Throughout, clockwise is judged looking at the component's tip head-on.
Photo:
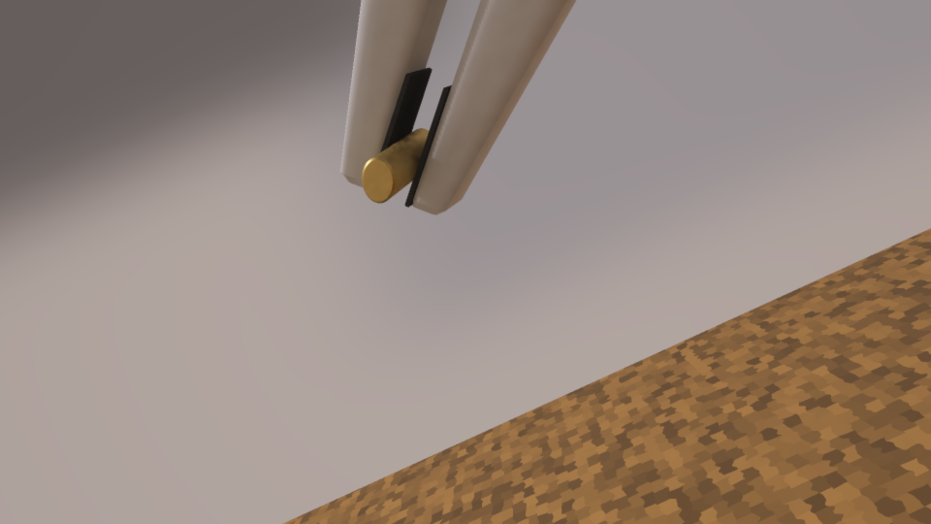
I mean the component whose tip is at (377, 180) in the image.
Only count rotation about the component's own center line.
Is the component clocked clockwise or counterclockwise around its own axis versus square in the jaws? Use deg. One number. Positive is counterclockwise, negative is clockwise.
21
